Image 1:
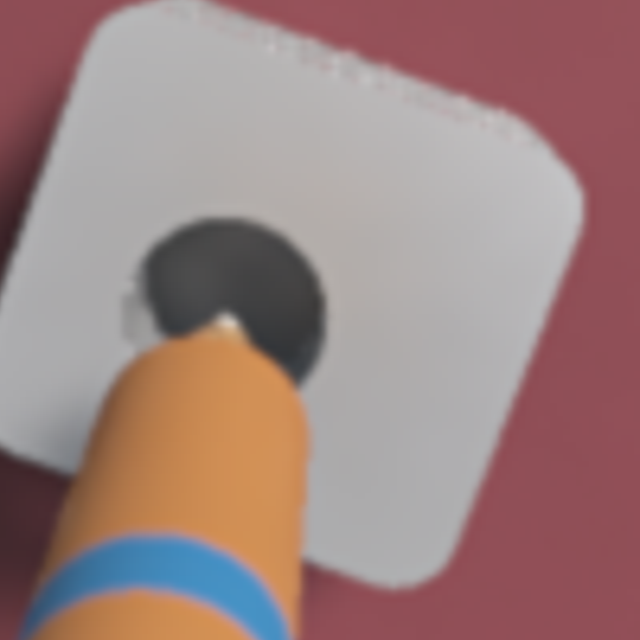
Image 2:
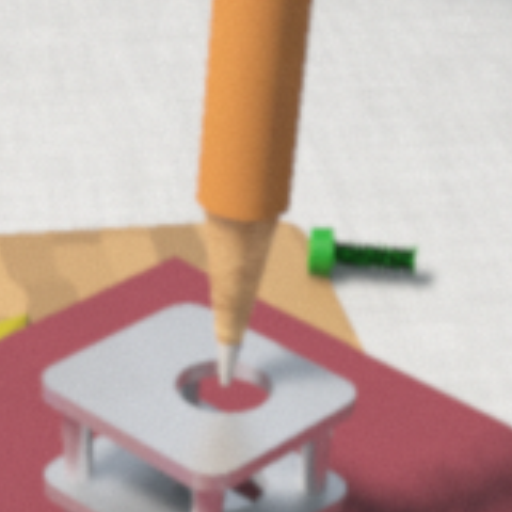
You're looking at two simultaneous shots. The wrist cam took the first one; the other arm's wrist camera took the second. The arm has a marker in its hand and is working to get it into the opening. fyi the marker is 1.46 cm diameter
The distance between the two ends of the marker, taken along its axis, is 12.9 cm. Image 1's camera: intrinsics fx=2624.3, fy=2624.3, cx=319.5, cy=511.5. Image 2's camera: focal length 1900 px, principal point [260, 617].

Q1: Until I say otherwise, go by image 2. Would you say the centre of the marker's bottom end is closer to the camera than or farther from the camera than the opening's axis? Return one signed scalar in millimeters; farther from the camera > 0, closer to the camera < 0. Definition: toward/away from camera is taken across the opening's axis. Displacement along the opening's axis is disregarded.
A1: 0.5
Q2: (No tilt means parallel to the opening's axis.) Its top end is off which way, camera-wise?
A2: Away from the camera.
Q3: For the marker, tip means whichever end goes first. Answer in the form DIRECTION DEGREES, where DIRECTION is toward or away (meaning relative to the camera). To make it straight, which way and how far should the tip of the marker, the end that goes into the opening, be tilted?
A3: away 6
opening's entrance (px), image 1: [225, 318]
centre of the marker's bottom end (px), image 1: [225, 325]
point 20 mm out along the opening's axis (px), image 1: [212, 358]
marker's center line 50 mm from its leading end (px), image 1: [183, 532]
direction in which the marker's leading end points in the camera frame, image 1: [0.02, -0.32, 0.95]
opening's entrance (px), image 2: [224, 386]
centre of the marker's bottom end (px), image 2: [225, 383]
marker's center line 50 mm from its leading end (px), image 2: [254, 81]
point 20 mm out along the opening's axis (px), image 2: [229, 277]
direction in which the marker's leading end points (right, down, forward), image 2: [-0.10, 0.83, 0.55]
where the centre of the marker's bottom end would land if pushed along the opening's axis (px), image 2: [225, 384]
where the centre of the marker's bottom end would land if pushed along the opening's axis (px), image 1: [225, 325]
